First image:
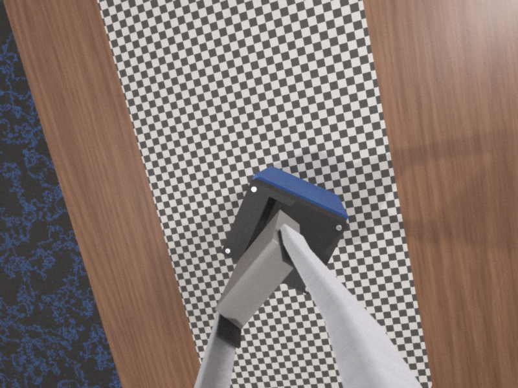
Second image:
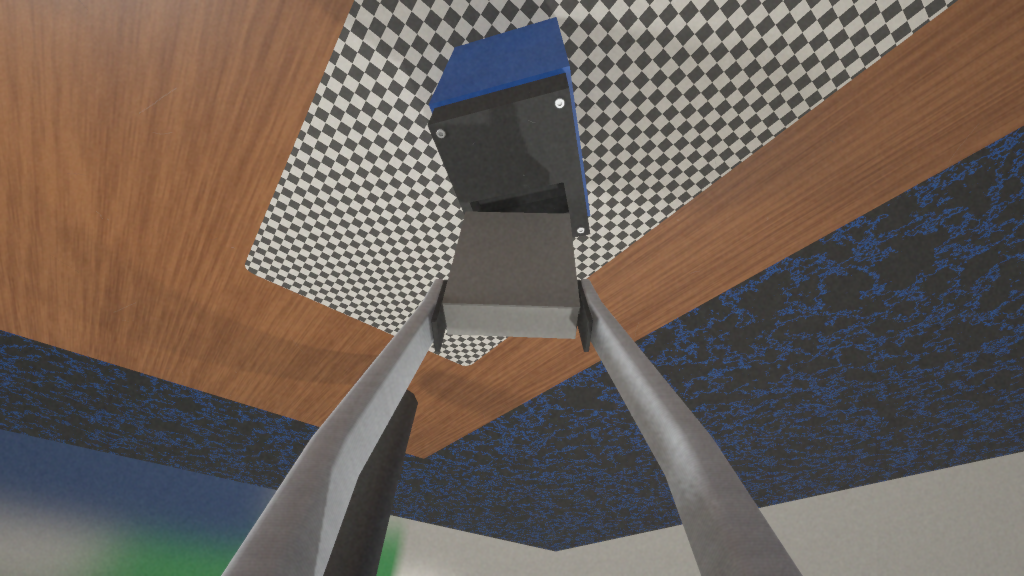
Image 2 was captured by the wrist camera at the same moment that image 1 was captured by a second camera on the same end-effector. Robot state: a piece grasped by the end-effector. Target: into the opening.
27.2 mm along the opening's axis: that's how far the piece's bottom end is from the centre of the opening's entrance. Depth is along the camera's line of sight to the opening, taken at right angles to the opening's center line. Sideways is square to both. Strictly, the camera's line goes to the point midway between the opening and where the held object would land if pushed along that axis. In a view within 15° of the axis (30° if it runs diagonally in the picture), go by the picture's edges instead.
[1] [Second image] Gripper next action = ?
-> Tilt the piece's tail end 3° to the far side, pivoting on its leading end. Roll it 14° counterclockwise, as seen from its tail end. Move the piece 1 mm right and 5 mm to the far side. Then slide it straight in.
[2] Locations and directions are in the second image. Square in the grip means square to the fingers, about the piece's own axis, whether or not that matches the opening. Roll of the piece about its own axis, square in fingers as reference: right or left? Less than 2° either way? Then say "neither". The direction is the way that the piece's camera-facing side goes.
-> neither
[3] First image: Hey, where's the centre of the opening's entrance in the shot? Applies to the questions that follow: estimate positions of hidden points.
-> (267, 230)
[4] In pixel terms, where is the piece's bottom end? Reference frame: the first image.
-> (268, 243)
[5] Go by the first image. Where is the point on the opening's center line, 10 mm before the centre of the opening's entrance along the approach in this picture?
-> (265, 233)
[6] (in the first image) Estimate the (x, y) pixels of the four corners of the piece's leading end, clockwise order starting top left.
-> (279, 210), (298, 224), (256, 274), (238, 260)
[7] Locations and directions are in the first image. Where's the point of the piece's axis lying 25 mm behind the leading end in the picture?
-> (264, 255)
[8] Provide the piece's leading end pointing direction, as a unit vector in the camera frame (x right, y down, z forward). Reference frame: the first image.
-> [0.11, -0.17, 0.98]
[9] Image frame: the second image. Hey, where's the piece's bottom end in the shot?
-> (517, 227)
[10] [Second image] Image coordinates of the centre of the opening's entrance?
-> (519, 207)
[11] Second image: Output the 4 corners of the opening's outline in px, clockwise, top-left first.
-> (469, 202), (563, 182), (569, 212), (480, 230)
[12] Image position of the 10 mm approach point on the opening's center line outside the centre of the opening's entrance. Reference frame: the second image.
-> (519, 217)
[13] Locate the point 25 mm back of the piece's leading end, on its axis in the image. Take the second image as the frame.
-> (515, 255)
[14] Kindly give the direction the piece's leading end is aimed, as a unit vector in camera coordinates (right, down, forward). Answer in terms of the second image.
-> [0.05, -0.68, 0.73]
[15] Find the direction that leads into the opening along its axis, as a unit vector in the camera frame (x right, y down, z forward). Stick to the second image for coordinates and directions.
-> [0.02, -0.71, 0.70]
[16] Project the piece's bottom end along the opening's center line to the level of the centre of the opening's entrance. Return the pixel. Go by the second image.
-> (517, 199)
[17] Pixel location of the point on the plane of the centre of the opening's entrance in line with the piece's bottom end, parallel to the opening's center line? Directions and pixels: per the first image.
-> (272, 232)
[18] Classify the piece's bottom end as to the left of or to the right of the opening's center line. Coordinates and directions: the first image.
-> right
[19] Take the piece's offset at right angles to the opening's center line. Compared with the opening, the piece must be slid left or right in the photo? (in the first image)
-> Left
